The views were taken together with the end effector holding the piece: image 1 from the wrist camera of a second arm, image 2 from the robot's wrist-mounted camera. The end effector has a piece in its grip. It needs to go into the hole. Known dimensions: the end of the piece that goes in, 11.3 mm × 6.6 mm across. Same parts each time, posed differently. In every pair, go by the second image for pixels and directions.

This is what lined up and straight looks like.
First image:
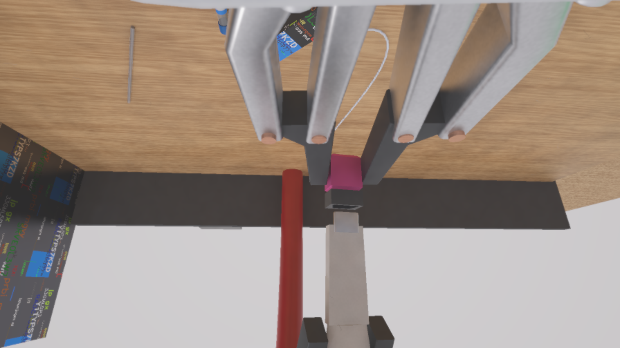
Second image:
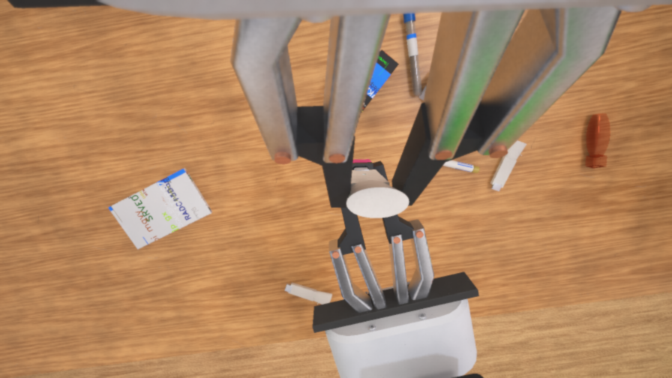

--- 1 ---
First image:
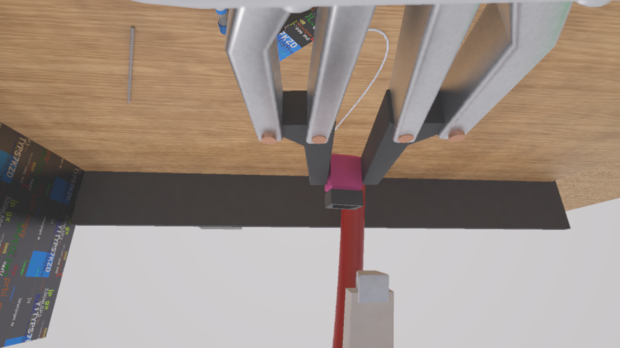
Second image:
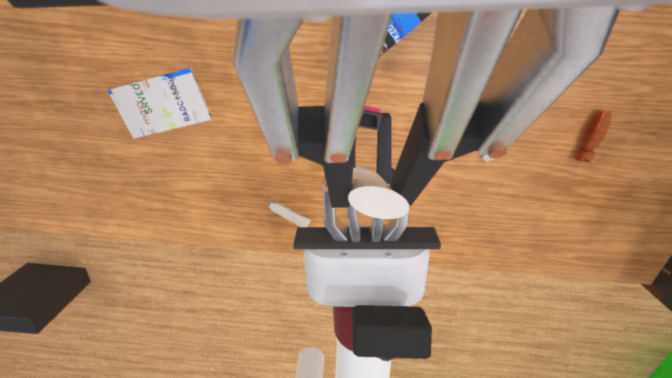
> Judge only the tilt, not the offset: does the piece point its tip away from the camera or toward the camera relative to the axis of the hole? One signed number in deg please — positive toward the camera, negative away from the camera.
-11
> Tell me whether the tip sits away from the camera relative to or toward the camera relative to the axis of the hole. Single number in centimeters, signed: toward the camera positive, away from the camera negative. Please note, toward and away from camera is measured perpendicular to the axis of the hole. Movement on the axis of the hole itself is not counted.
-2.2
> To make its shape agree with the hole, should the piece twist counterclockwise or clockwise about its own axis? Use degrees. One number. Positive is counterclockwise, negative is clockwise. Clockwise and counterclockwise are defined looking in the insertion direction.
2
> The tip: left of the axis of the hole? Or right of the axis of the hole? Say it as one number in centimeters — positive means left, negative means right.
1.1
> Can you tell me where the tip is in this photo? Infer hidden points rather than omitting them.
[361, 173]
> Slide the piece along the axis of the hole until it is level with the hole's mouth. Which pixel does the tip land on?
[359, 157]

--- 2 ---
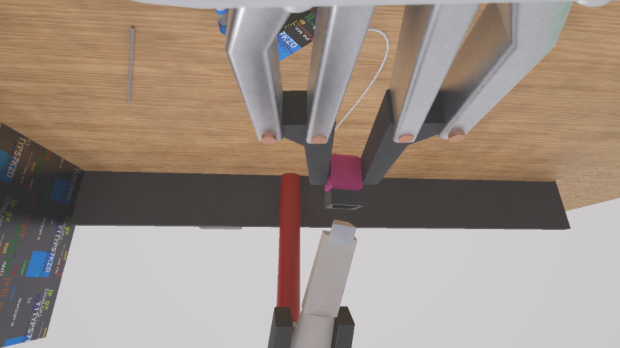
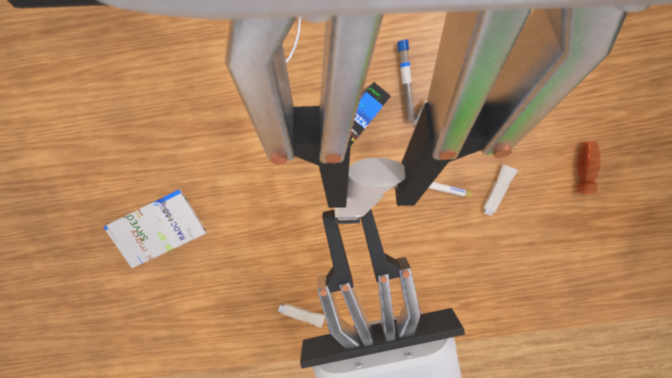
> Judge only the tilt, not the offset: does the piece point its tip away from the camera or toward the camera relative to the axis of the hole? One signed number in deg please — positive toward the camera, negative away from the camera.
-27
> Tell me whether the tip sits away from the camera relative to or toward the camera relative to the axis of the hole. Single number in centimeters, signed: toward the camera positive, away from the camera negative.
0.2
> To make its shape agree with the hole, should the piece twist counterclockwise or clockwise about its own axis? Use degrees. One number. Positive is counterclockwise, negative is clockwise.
-1
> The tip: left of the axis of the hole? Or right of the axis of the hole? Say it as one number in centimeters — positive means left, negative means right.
0.0
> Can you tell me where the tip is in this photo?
[347, 214]
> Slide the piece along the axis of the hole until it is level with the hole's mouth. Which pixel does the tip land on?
[346, 211]

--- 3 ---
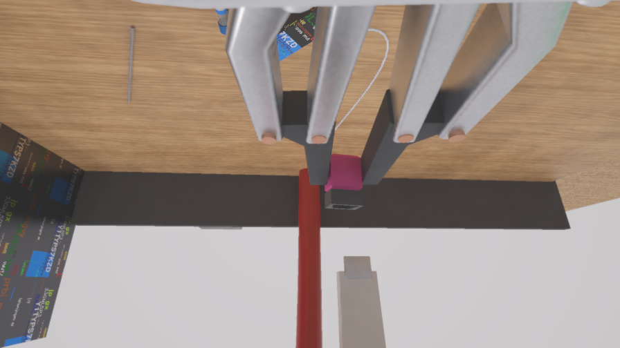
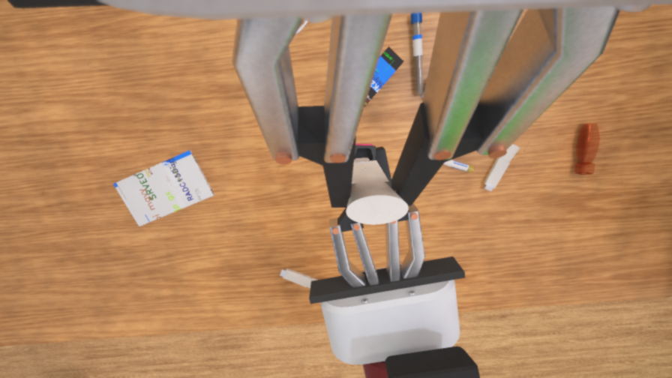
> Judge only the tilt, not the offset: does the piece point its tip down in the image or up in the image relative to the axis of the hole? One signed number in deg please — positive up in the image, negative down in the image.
7
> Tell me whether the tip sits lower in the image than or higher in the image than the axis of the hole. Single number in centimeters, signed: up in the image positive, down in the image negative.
-0.3
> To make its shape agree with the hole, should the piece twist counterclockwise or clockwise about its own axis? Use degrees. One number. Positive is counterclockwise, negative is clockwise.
-6
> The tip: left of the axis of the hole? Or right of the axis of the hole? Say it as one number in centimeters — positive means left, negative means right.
0.3
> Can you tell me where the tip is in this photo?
[361, 163]
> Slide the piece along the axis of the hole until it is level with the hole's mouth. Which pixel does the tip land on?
[358, 159]

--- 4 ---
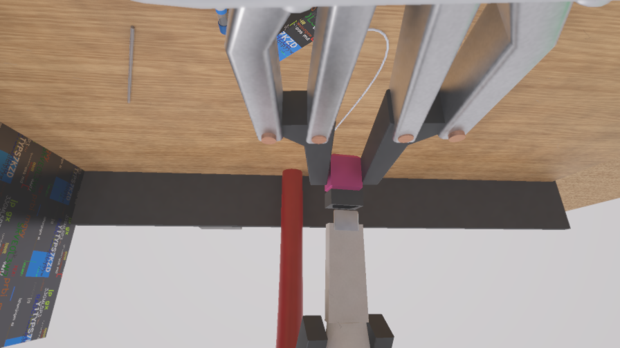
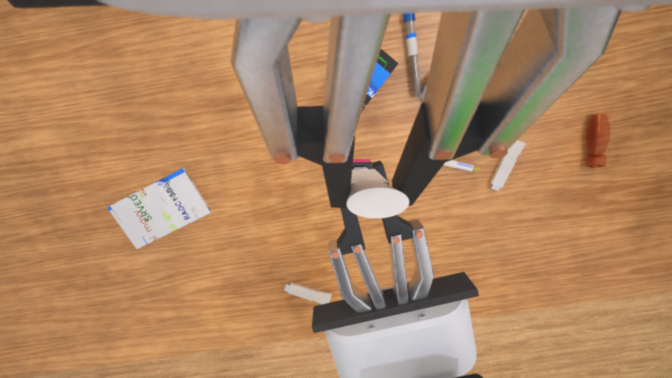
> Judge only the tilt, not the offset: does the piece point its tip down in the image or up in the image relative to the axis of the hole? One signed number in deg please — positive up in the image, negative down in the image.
0
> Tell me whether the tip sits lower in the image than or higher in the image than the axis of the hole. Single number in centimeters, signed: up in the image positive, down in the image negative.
0.0
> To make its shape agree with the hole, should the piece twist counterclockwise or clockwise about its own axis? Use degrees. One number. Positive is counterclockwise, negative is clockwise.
0
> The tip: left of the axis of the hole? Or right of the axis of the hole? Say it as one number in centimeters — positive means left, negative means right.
0.0
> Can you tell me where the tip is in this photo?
[360, 172]
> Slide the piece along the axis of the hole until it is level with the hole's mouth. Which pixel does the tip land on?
[360, 172]

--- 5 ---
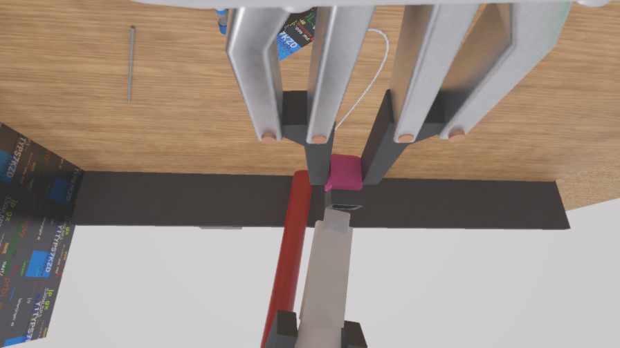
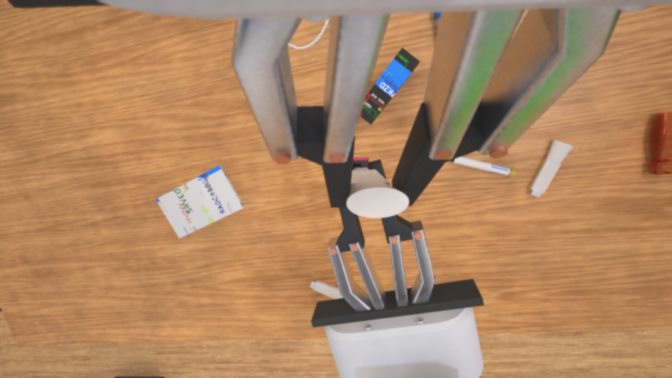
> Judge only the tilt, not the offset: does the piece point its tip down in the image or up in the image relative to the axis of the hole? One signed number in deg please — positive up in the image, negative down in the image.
0
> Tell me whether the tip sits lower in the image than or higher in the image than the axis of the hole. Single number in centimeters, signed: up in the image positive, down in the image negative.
-0.1
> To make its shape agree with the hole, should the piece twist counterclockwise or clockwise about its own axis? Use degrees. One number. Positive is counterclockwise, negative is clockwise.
0
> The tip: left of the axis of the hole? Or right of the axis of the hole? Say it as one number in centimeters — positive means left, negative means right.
-0.4
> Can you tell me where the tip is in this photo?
[360, 173]
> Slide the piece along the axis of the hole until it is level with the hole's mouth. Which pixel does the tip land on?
[361, 172]
